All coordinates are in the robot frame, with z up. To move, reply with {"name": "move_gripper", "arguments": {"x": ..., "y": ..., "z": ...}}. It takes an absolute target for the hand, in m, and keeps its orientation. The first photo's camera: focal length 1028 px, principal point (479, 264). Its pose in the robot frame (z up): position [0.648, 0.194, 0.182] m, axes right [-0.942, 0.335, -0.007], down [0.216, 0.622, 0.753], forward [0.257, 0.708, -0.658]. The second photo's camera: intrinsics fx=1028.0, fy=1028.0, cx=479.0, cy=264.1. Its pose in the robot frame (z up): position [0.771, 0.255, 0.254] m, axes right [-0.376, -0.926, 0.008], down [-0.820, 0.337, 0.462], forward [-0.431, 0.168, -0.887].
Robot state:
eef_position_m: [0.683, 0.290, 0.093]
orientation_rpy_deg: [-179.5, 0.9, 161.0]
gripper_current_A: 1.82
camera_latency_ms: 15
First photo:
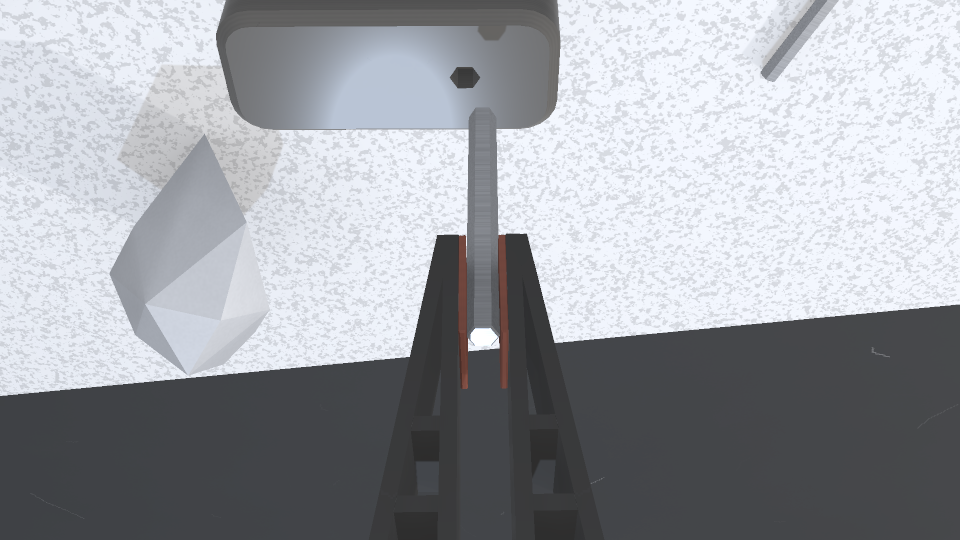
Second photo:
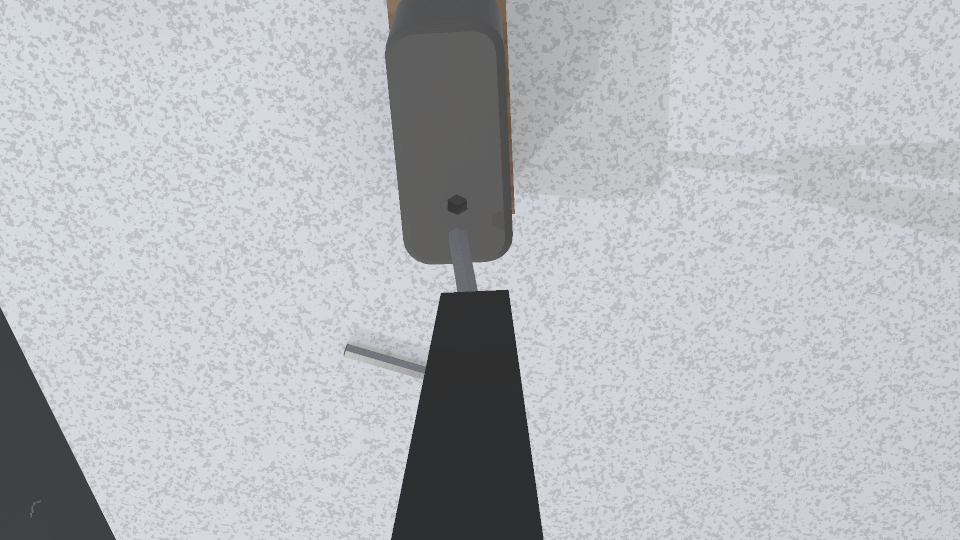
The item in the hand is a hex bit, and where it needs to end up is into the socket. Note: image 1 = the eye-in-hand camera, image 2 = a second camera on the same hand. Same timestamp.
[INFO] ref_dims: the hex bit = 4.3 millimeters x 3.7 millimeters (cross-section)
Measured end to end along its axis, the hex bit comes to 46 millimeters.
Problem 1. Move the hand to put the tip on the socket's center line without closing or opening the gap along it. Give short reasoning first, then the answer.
Now at [0.683, 0.290, 0.093]
Move by [0.003, -0.001, 0.000]
x: 0.683 + 0.003 = 0.686
y: 0.290 - 0.001 = 0.289
z: 0.093 + 0.000 = 0.093
So: {"name": "move_gripper", "arguments": {"x": 0.686, "y": 0.289, "z": 0.093}}
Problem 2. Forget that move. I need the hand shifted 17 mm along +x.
{"name": "move_gripper", "arguments": {"x": 0.700, "y": 0.290, "z": 0.093}}
